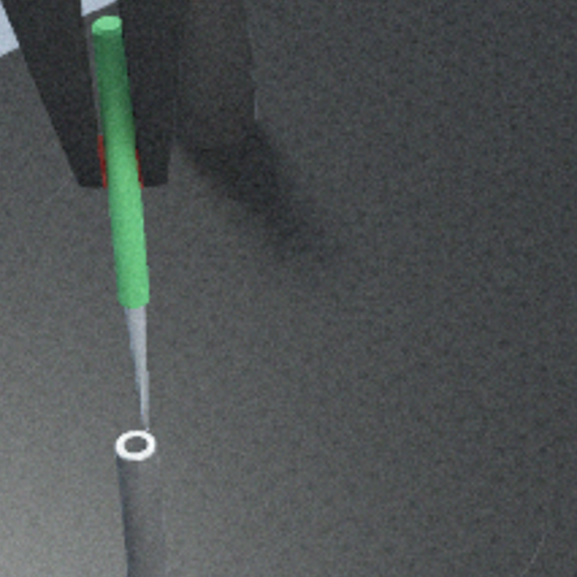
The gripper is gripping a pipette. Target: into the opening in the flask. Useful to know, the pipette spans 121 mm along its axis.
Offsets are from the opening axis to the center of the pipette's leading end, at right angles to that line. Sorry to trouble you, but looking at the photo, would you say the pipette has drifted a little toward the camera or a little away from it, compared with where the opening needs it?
toward
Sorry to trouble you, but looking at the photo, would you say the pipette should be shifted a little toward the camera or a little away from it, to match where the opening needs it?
away
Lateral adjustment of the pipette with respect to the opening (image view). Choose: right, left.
Left
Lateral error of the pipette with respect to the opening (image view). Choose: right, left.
Right
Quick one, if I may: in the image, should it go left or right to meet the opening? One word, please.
left
